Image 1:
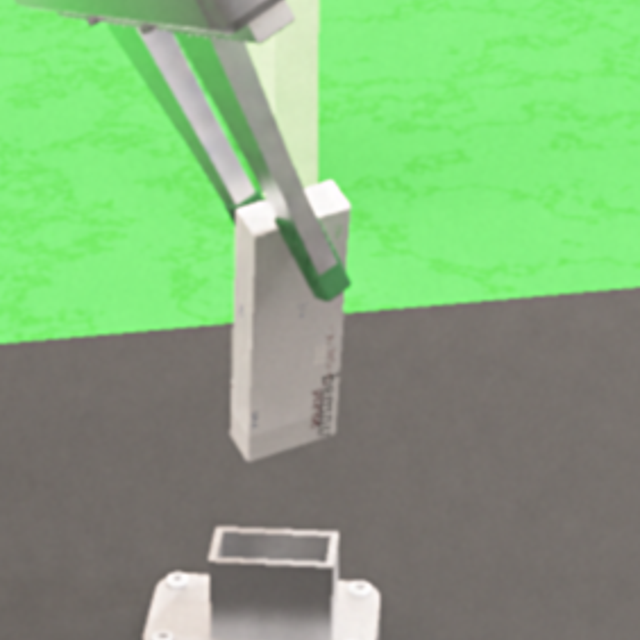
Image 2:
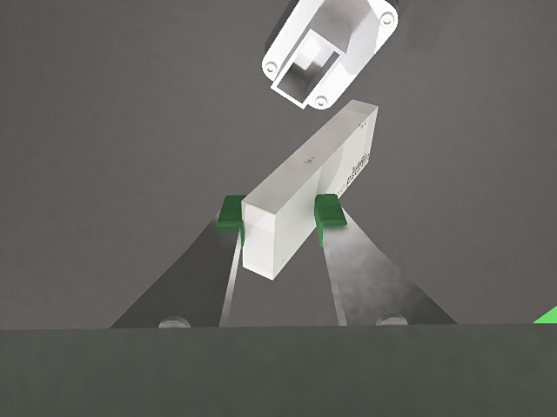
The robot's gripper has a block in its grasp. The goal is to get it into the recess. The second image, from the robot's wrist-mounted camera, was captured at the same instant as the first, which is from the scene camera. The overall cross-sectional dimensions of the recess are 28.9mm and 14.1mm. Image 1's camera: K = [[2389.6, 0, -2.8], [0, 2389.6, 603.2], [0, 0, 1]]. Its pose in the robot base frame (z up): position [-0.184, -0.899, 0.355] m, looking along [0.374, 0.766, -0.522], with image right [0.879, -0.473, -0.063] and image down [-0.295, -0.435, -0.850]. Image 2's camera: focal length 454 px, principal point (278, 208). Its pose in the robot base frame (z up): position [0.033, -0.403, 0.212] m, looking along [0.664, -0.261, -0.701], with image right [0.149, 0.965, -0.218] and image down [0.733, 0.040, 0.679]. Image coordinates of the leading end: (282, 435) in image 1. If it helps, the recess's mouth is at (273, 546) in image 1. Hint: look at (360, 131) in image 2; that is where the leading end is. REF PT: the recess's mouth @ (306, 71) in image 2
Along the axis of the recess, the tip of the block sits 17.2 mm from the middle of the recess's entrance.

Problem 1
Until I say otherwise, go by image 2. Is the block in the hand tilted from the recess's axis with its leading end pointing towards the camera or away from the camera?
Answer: Away

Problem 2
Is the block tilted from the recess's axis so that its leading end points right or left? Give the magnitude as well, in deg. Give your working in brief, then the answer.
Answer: Leading end at (360, 131)
50 mm back along its center line: (305, 191)
If it were straight, that would be at (347, 214)
The difference has a component of 46.7 px left
At about 2.98 px/mm, that's 46.7 / 2.98 = 15.7 mm
Its tail end leans asin(15.7 / 50) = 18° that way, so its leading end points right
Answer: Right, 18°

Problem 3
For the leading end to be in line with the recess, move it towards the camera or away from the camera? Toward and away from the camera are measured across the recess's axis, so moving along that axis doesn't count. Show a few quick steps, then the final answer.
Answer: Image 2: leading end at (360, 131), recess at (306, 71)
Image 1: leading end at (282, 435), recess at (273, 546)
Let g be the gap along the axis, d the offset away from image 2's camera, and s the offset to the right in image 2
s ≈ 28.2 mm
In image 2 it looks 14.4 mm out along the axis: 0.48 g + 0.87 d - 0.13 s = 14.4
In image 1 it looks 30.1 mm out along the axis: 0.86 g + 0.15 d + 0.48 s = 30.1
Solving: g = 17.3 mm, d = 11.2 mm
Answer: Towards

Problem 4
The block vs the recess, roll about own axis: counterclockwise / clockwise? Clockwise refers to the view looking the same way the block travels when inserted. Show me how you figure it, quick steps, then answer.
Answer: Across its leading end, its midline runs from (348, 127) to (373, 135)
Matched to the recess, that would run from (351, 122) to (370, 140)
So it's rolled about 31° counterclockwise
Answer: Counterclockwise
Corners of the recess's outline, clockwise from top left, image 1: (222, 530), (331, 535), (327, 562), (216, 557)
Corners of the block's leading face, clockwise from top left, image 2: (352, 99), (378, 105), (368, 161), (344, 154)
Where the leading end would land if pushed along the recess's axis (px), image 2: (364, 109)
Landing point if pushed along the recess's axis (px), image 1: (282, 490)

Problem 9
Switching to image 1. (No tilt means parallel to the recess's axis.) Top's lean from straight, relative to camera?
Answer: 19° toward the camera.

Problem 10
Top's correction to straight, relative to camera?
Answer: 19° away from the camera.
